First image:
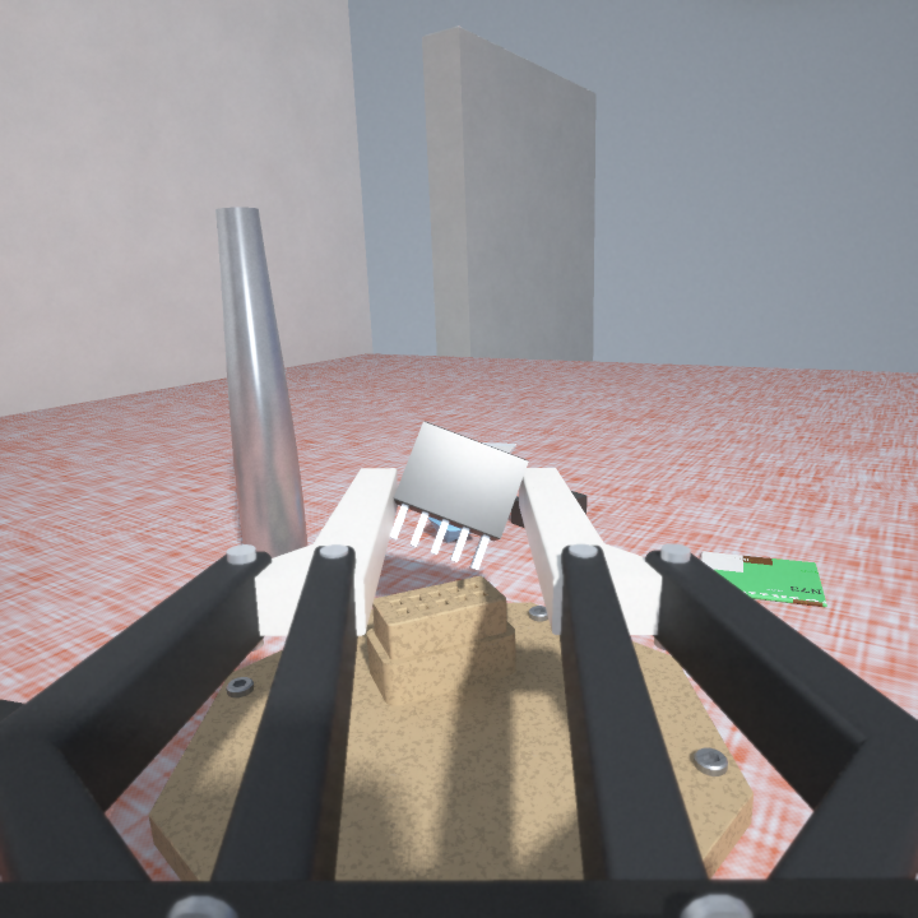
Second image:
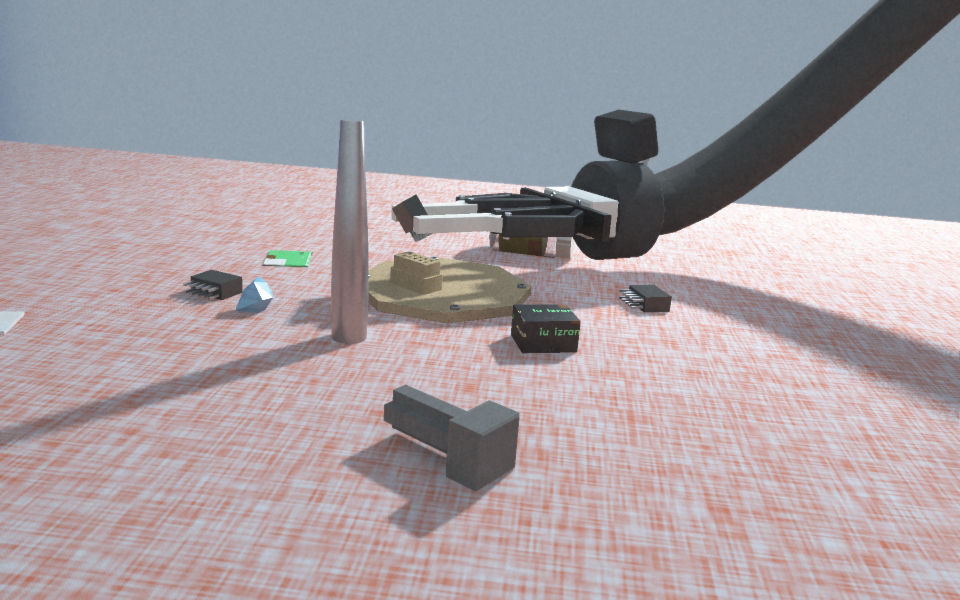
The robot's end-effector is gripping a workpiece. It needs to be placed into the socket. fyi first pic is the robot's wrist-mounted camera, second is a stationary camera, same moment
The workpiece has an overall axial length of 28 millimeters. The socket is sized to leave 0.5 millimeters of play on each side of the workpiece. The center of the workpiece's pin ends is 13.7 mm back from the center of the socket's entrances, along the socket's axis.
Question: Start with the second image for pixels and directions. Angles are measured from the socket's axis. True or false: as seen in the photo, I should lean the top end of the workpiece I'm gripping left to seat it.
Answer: False
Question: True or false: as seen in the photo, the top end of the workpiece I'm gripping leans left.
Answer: True
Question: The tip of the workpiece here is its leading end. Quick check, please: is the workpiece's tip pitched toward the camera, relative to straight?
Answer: Yes
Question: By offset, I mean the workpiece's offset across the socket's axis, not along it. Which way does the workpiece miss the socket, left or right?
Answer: right
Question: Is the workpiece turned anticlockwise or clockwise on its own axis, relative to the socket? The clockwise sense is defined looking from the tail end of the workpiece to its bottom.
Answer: Clockwise
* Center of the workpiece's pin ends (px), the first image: (433, 553)
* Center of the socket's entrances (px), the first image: (438, 598)
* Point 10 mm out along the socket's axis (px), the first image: (437, 560)
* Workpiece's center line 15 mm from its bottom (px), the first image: (455, 494)
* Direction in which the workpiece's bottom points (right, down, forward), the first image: [-0.35, 0.92, -0.17]
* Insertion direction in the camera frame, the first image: [0.04, 0.97, 0.26]
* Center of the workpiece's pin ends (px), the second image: (424, 238)
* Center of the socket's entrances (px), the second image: (417, 257)
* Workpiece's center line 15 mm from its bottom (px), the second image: (413, 218)
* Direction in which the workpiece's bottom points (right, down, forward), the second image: [0.48, 0.87, 0.13]
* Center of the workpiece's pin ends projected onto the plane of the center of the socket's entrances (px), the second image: (423, 257)
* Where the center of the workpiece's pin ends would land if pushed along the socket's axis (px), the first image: (436, 606)
